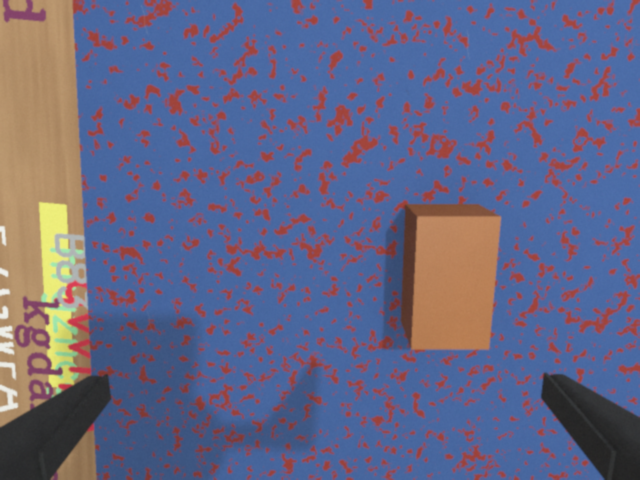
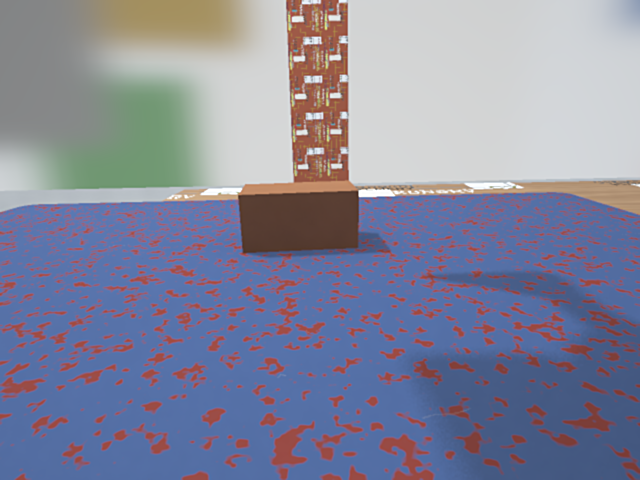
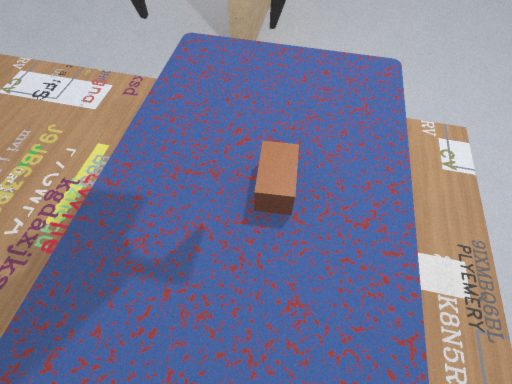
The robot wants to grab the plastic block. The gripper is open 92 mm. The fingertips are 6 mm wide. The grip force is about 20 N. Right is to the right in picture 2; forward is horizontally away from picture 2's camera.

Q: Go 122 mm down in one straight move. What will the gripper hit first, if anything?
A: Nothing
